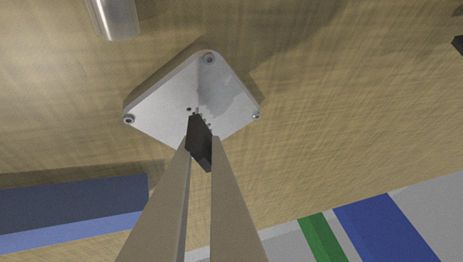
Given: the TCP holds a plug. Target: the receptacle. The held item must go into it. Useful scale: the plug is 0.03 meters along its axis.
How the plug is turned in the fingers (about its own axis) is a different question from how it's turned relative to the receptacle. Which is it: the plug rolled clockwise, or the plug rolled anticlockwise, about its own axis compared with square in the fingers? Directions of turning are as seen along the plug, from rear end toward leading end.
anticlockwise

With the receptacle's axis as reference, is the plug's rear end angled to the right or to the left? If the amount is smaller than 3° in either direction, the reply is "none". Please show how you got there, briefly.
Leading end at (204, 119)
20 mm back along its center line: (202, 146)
If it were straight, that would be at (211, 144)
The difference has a component of 9.1 px to the left
At about 1.82 px/mm, that's 9.1 / 1.82 = 5.0 mm
Its rear end leans asin(5.0 / 20) = 14° that way, so its leading end points to the right
Answer: left

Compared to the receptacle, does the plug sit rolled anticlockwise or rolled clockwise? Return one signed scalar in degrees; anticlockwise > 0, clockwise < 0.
-14

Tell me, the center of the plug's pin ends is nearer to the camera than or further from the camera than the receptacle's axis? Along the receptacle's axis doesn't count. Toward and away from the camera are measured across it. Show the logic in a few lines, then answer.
Leading end at (204, 119), receptacle at (199, 117)
Gap along the axis ≈ 6.2 mm
Pushed straight in, it lands at (202, 112)
Its miss has a component of 4.2 px nearer to the camera
Scale that way ≈ 1.12 px/mm
Offset = 4.2 / 1.12 = 3.8 mm
Answer: nearer

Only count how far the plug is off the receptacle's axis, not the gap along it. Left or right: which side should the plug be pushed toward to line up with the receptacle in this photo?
left

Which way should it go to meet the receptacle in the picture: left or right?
Left
